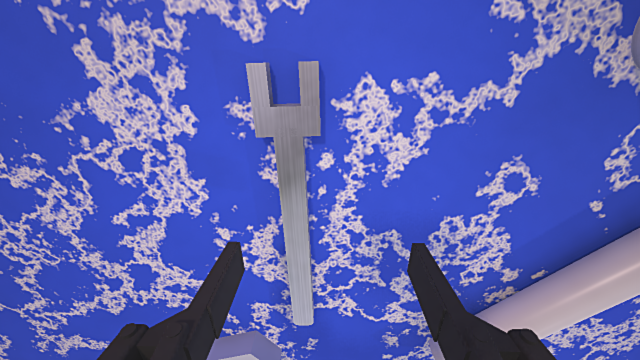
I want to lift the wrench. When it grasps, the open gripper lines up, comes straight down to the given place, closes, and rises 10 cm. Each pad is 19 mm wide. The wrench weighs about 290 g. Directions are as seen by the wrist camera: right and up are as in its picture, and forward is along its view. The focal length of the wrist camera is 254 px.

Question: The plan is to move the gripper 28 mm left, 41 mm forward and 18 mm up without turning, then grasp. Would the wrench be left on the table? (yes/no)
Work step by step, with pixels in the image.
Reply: Open fingertips: (220, 211) and (346, 212)
Their height above the table: 4 mm
Way in: clear.
The fingers overlap it by 5 mm from their tips.
Width at the pads: 16 mm
Once gripped, the pads press on it head-on.
Weight: about 290 g
Center of mass: (295, 210), 2 mm horizontally from the middle of where it's gripped
The pads can hold that.
Answer: no
